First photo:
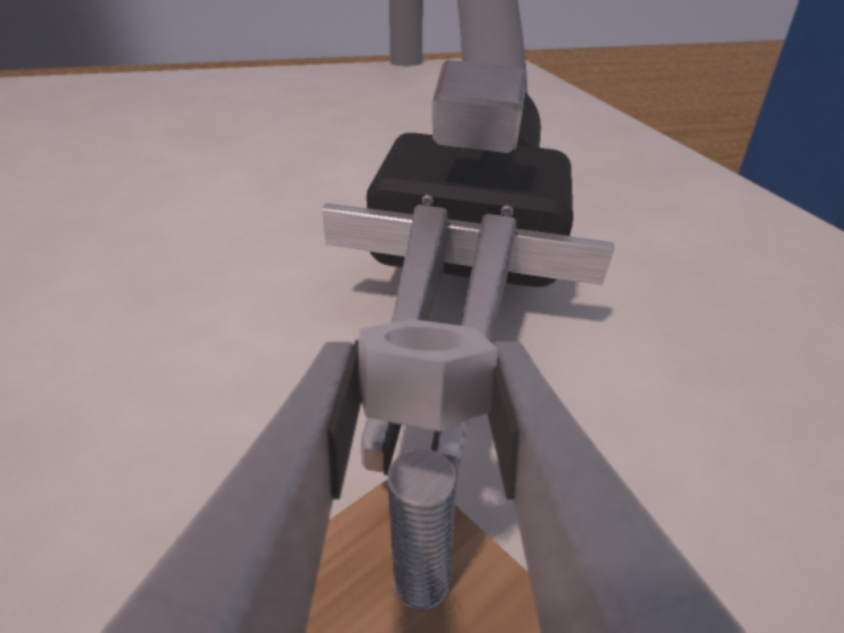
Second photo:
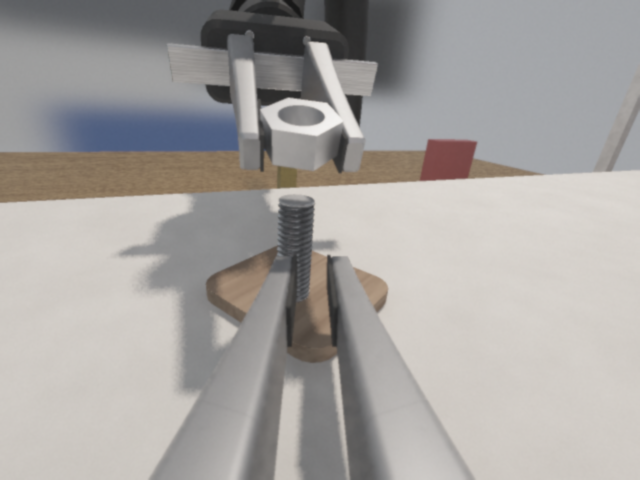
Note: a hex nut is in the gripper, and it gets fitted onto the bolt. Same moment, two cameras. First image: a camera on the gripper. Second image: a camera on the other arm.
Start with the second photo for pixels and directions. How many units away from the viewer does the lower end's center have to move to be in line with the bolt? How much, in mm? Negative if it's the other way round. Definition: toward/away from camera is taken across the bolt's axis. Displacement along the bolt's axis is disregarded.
2.9
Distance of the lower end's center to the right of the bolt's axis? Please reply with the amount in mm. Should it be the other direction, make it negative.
0.4
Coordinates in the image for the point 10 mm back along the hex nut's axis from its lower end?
(301, 124)
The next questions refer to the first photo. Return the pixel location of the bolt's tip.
(421, 474)
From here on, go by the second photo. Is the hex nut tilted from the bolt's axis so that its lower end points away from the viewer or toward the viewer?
Away
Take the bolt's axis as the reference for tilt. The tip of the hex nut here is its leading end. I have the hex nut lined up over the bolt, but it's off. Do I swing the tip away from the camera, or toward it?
Toward the camera.
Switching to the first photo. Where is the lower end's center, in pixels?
(422, 400)
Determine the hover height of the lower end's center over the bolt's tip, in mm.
20.4
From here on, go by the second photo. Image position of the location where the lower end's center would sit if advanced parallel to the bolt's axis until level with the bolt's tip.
(297, 201)
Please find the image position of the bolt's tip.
(296, 199)
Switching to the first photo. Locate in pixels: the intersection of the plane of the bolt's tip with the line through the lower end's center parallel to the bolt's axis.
(422, 463)
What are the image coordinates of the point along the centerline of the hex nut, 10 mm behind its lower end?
(424, 354)
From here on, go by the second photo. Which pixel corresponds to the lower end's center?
(299, 150)
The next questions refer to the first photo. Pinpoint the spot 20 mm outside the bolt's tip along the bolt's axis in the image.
(421, 411)
